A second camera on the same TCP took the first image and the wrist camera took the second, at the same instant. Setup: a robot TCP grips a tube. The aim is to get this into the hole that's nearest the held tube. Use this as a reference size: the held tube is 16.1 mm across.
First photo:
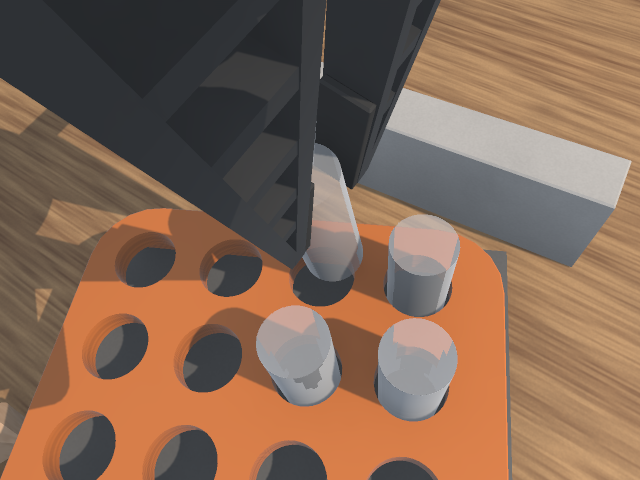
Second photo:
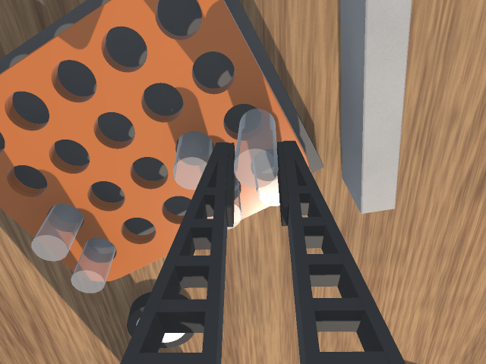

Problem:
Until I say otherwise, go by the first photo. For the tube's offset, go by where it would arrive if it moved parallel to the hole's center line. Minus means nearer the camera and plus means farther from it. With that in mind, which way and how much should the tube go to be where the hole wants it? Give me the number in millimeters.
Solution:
-4.2 mm
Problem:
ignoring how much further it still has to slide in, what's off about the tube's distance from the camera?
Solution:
it's too far
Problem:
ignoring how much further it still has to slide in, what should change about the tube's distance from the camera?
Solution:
make it closer
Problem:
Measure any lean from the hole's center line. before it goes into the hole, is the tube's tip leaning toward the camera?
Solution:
no
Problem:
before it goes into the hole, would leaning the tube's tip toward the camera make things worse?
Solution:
no
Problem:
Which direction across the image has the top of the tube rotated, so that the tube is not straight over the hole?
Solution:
Left
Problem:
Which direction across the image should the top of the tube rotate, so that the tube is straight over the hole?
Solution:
Right
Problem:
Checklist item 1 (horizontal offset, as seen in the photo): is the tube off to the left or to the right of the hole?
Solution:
Right
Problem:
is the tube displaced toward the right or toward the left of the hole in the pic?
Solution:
toward the right
